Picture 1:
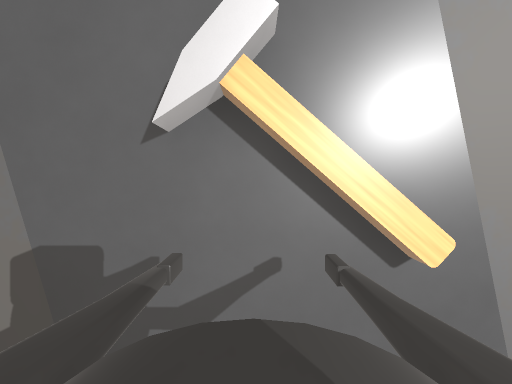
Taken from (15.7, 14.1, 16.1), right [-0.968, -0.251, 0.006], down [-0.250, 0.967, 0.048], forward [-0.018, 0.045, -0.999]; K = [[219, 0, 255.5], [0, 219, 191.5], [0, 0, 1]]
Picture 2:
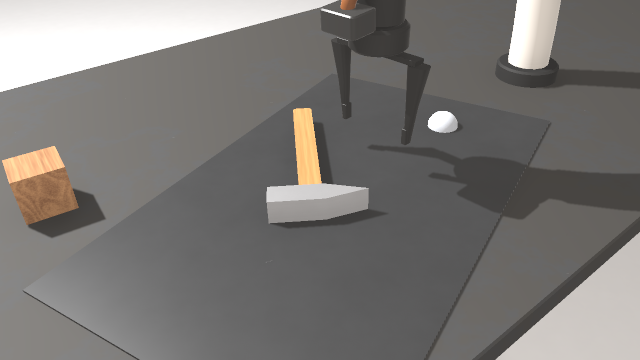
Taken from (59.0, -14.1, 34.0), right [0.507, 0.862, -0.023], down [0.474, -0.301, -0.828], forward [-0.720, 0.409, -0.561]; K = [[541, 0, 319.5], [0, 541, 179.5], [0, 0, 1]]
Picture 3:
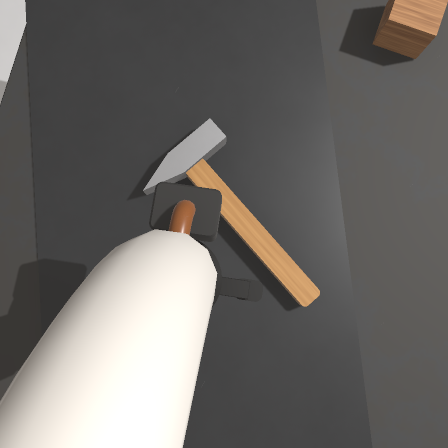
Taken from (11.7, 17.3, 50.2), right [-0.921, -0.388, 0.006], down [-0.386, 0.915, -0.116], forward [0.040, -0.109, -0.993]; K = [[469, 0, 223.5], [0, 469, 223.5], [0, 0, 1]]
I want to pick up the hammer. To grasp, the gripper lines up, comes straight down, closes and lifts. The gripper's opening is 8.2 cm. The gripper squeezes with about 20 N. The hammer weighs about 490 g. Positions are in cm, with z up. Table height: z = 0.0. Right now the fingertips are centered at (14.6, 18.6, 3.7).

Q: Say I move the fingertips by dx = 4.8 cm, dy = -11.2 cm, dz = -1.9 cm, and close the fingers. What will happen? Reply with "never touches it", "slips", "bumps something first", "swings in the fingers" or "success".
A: success

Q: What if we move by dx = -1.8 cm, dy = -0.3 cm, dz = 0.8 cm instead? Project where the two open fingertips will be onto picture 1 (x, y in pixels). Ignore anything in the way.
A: (212, 271) and (363, 271)

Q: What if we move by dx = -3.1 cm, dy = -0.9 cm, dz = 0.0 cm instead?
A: (239, 259) and (381, 260)

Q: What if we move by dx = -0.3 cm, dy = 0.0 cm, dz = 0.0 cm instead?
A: (187, 262) and (329, 263)
